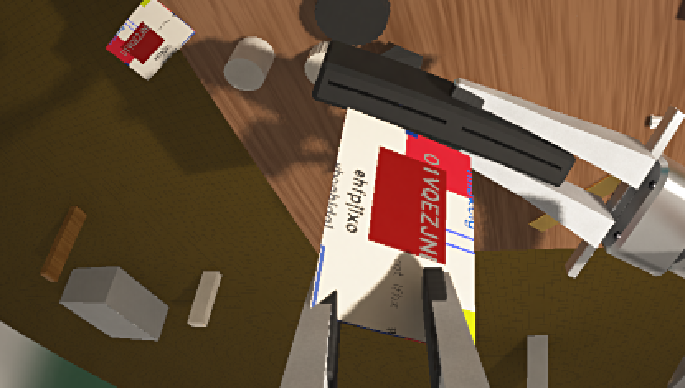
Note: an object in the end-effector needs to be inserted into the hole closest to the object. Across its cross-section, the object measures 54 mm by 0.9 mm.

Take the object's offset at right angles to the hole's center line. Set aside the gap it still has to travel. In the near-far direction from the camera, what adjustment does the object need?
Move it nearer the camera.
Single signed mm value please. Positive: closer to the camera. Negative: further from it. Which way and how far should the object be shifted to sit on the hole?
4.2
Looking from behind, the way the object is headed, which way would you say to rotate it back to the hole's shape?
Counterclockwise.
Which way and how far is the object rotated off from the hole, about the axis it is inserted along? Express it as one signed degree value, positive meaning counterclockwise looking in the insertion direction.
-4°
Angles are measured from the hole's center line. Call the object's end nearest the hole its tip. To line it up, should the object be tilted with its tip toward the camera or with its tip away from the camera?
Tilt it 19° with its tip away from the camera.
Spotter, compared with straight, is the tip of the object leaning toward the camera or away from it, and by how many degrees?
Toward the camera, 19°
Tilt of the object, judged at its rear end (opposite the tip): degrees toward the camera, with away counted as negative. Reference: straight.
-19°
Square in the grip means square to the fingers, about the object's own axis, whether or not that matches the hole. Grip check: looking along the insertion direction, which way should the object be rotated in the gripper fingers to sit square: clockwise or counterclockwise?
Counterclockwise
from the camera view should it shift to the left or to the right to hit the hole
to the left
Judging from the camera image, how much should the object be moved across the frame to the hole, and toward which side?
7.8 mm toward the left
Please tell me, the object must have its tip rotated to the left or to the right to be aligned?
To the left.
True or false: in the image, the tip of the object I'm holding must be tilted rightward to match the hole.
False
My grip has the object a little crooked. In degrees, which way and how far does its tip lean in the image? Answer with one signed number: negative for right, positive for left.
-8°
